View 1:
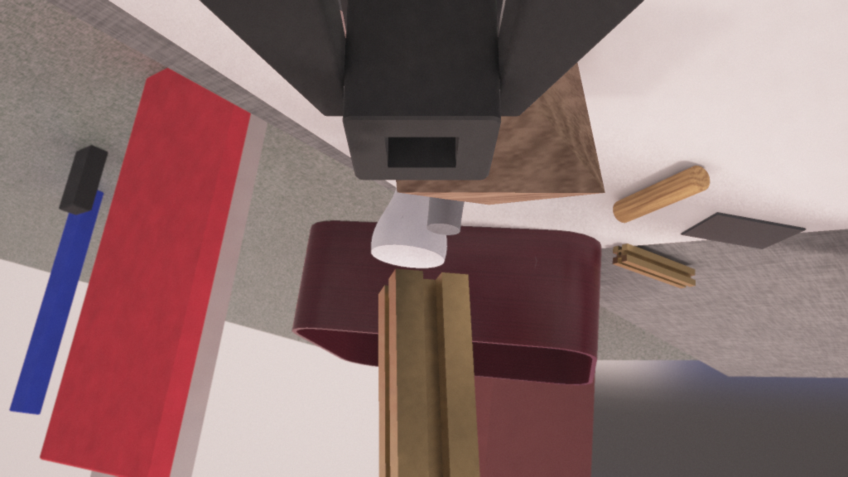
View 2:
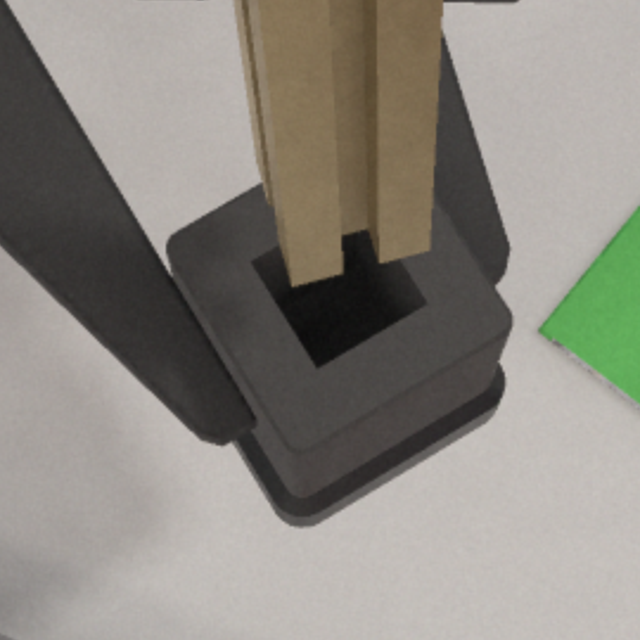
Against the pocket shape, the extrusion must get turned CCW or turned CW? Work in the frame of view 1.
CCW
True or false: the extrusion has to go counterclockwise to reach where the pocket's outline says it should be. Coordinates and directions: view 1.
True.
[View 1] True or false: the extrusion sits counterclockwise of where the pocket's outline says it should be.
False.
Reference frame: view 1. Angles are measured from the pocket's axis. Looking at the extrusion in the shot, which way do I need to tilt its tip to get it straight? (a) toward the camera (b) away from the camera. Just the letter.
a
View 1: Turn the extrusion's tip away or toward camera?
toward
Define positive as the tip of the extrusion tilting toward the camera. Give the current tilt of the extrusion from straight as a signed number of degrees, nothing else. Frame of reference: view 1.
-6
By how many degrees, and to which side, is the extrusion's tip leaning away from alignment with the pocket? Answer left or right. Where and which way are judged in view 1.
2 degrees, left
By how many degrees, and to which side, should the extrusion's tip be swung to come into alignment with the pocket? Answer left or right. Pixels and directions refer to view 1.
2 degrees, right
